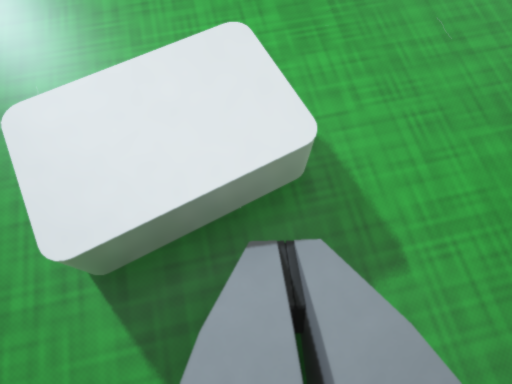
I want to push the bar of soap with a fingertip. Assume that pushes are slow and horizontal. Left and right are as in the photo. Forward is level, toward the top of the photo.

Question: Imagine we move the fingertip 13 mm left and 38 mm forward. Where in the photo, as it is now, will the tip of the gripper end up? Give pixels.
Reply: (242, 139)

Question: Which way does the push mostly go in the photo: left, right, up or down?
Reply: up

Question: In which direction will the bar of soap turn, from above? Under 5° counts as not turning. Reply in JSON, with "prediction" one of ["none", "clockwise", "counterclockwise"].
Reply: {"prediction": "counterclockwise"}

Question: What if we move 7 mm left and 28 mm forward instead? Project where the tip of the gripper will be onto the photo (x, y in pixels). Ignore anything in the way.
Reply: (260, 166)
